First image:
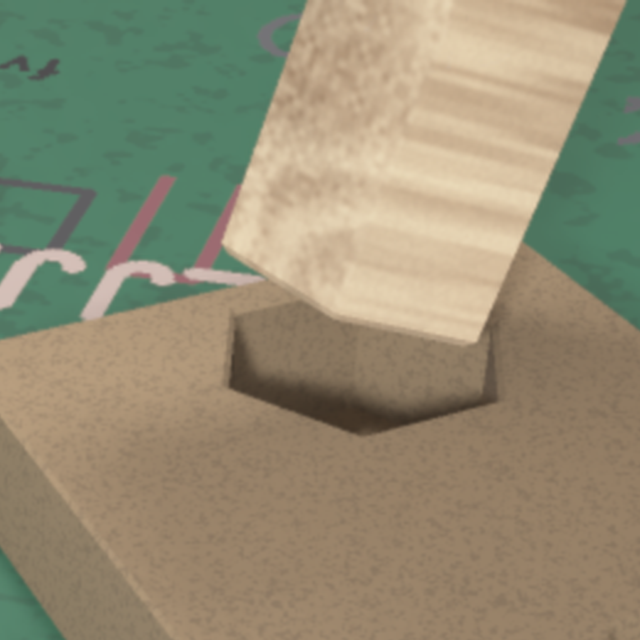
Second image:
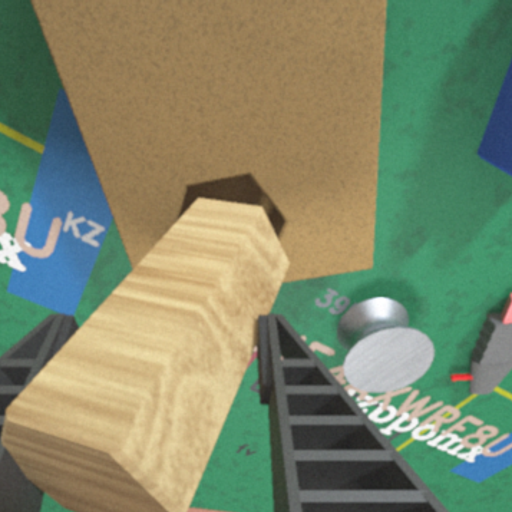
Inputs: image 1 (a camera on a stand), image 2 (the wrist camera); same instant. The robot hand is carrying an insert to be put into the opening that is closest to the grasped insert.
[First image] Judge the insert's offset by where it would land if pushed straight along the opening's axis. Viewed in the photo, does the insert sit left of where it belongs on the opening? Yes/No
Yes

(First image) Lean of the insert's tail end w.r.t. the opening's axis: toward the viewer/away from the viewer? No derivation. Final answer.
Away

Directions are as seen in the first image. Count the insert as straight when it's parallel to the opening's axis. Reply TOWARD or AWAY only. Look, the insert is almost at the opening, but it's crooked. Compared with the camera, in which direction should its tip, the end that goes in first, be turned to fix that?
AWAY

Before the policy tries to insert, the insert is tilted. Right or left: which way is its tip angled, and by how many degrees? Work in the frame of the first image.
Left, 16 degrees

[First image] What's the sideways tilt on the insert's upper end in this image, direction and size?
Right, 16°

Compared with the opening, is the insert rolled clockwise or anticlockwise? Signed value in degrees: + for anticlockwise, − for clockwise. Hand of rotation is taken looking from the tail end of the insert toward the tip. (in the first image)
-11

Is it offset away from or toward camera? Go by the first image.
Away

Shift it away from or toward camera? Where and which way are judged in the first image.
Toward
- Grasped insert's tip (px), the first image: [355, 280]
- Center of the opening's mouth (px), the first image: [363, 352]
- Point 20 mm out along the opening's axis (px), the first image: [377, 201]
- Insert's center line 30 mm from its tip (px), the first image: [452, 37]
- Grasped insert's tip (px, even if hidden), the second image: [230, 251]
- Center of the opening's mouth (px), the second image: [227, 232]
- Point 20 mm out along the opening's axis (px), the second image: [228, 262]
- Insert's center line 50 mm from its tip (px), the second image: [159, 363]
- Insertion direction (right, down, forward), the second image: [0.00, -0.64, 0.77]
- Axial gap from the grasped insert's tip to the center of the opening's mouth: 9 mm
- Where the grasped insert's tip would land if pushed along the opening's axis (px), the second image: [230, 238]
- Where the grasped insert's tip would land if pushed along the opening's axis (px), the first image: [350, 344]

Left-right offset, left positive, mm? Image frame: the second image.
-1 mm

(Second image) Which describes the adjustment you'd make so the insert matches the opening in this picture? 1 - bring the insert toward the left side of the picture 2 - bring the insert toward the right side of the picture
1

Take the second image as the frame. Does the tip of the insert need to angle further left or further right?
Further left
